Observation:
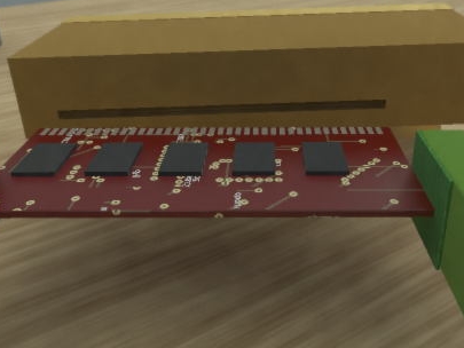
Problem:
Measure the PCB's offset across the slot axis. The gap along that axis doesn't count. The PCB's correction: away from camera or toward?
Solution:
Toward the camera.

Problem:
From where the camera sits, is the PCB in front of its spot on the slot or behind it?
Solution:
behind

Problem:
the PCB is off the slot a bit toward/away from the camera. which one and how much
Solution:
away, 1 mm

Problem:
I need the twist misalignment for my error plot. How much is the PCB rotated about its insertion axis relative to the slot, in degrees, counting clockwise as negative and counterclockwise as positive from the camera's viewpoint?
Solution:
-2°

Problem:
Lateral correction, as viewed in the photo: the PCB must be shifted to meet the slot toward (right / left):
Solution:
Right
